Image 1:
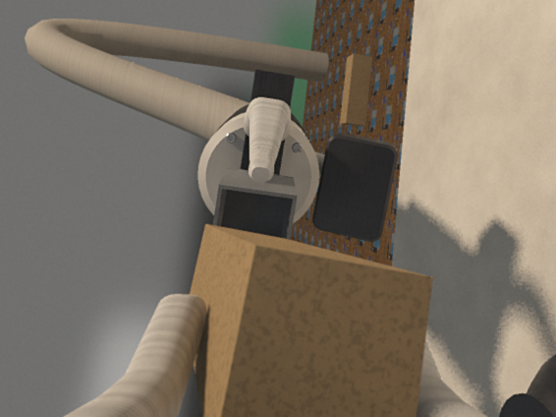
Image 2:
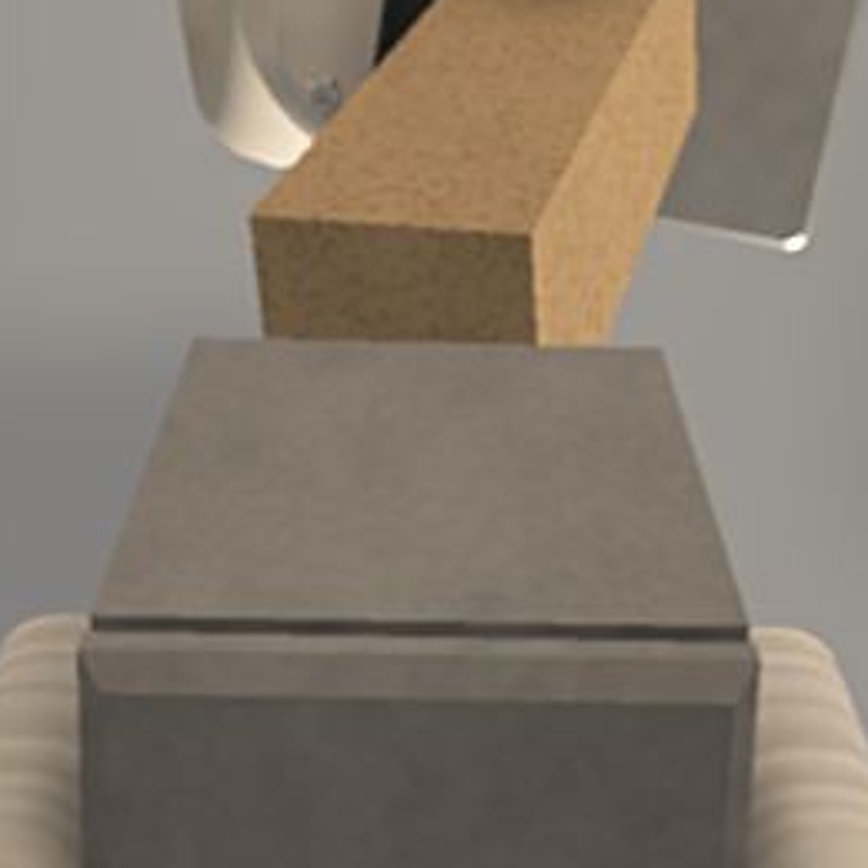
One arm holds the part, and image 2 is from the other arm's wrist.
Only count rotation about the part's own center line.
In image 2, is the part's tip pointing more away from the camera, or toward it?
toward
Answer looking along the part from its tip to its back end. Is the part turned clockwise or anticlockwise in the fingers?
anticlockwise
